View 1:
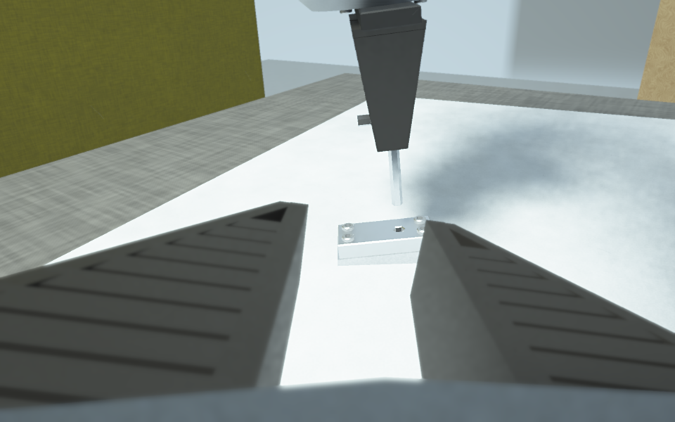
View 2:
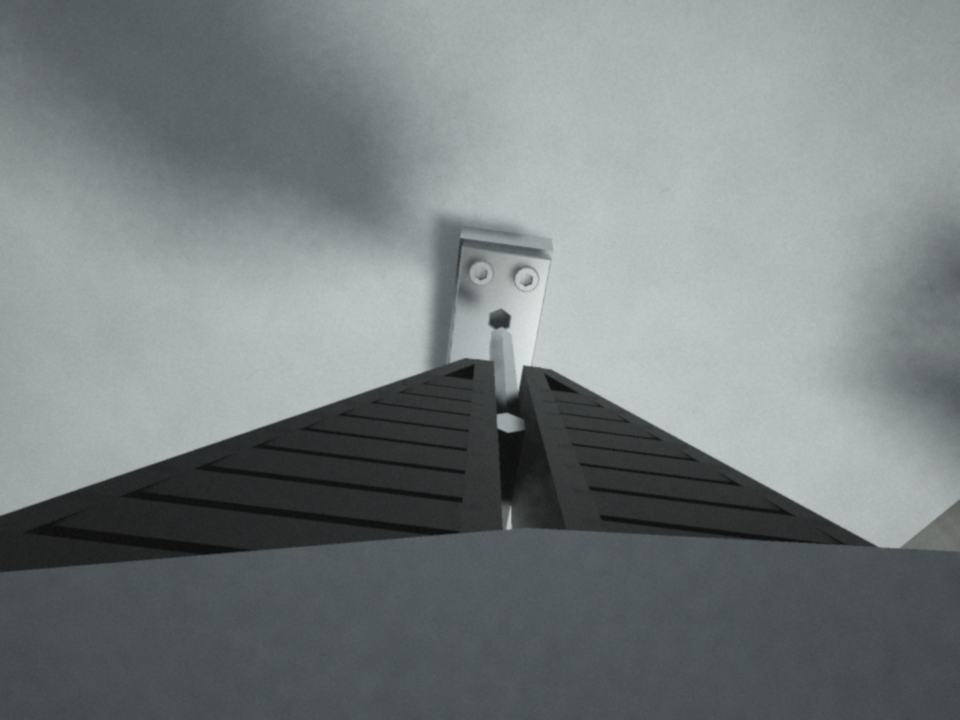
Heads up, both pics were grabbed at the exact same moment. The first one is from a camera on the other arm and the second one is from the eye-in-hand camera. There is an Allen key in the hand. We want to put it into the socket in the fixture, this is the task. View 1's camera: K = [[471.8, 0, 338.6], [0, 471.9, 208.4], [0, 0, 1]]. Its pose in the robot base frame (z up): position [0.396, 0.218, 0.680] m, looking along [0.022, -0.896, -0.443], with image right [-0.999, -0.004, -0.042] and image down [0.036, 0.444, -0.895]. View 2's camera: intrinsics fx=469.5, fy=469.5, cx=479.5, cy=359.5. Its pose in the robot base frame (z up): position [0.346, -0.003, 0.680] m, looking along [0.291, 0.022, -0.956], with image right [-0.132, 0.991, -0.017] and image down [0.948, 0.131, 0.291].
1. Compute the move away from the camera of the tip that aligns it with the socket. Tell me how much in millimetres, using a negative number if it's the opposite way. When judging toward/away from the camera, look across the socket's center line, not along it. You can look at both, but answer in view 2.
0
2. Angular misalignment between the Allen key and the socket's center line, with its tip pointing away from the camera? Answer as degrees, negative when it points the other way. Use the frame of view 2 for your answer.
0
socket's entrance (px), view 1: (398, 229)
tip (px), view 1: (397, 204)
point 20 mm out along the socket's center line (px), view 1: (396, 194)
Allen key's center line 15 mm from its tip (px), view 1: (395, 176)
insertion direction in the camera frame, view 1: [0.12, 0.89, 0.44]
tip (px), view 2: (500, 338)
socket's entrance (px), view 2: (499, 320)
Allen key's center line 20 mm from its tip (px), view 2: (501, 371)
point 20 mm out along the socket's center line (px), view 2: (500, 346)
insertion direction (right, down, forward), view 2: [0.03, -0.36, 0.93]
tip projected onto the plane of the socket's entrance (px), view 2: (499, 320)
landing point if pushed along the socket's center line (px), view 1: (399, 229)
